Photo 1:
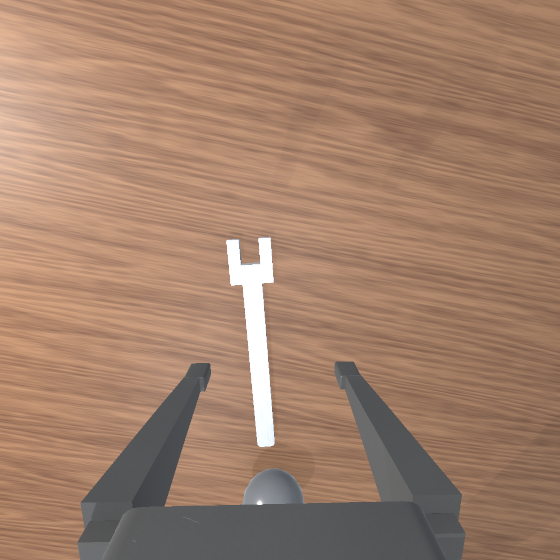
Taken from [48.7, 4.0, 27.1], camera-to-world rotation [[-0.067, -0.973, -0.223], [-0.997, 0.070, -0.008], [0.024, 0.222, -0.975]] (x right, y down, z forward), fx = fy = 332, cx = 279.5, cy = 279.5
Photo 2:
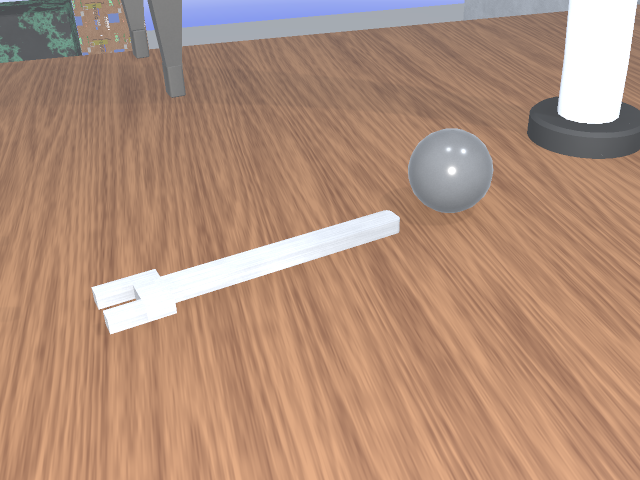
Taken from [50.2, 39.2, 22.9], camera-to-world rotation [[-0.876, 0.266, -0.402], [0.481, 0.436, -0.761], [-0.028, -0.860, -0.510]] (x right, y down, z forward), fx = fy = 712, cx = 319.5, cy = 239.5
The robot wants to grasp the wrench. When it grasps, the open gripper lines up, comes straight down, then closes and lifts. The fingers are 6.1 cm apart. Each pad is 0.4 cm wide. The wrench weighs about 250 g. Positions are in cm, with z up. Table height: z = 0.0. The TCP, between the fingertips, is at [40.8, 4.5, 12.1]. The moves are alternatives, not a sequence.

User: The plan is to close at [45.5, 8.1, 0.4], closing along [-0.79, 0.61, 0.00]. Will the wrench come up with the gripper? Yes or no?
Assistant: No

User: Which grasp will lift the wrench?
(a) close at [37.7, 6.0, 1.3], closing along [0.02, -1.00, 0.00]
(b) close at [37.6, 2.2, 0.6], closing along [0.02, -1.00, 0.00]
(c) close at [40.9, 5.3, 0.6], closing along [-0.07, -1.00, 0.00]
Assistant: (c)

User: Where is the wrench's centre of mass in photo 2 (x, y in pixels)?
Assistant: [247, 265]
